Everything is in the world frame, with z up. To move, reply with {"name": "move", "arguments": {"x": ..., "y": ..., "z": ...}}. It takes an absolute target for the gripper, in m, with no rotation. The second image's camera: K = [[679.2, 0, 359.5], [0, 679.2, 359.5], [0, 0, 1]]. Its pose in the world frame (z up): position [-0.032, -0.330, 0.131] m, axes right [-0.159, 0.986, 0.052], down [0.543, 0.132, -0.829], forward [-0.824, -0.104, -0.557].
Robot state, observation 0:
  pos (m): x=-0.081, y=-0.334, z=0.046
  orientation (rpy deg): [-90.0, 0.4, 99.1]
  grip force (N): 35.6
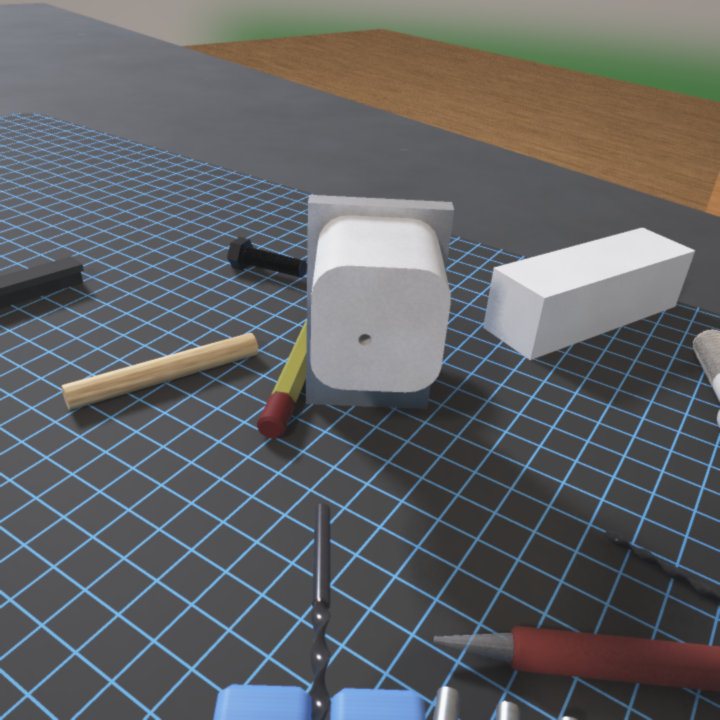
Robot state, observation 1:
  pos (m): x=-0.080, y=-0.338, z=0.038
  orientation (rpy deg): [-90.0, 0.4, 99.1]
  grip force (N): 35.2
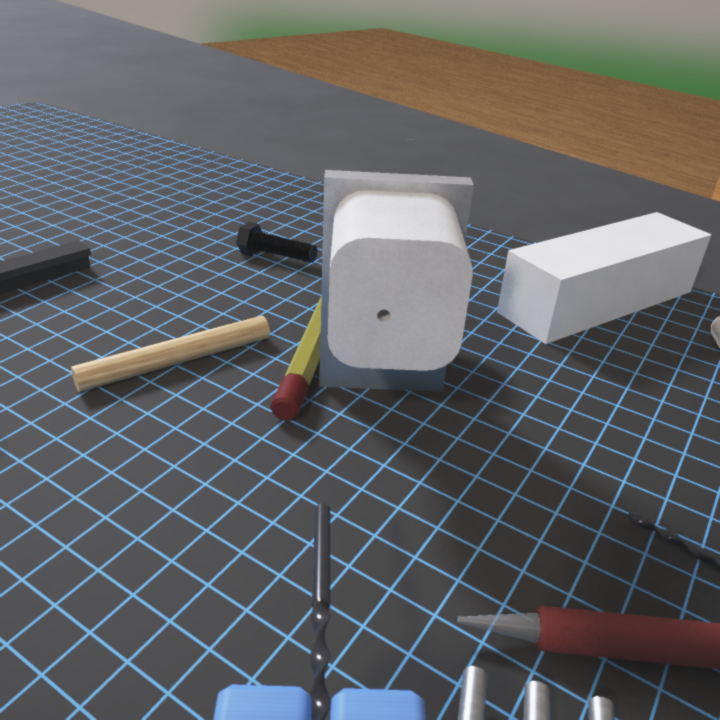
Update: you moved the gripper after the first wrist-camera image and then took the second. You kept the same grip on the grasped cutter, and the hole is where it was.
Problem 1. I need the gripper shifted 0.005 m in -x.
{"name": "move", "arguments": {"x": -0.085, "y": -0.338, "z": 0.038}}
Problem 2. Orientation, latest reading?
[-90.0, 0.4, 99.1]
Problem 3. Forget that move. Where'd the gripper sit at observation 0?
x=-0.081, y=-0.334, z=0.046
